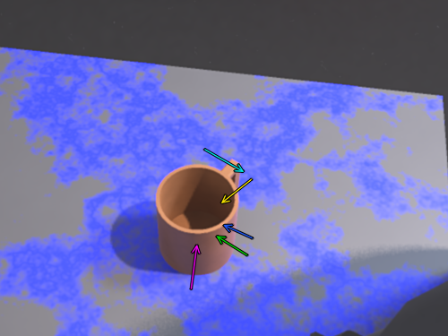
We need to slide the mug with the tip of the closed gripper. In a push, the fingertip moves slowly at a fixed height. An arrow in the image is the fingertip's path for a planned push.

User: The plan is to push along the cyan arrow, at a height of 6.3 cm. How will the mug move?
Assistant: It slides, and turns clockwise by about 25° (seen from above).

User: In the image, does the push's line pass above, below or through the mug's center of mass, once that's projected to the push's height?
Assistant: Above it

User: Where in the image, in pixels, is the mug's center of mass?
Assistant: (200, 220)

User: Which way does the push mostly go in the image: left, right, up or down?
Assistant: right
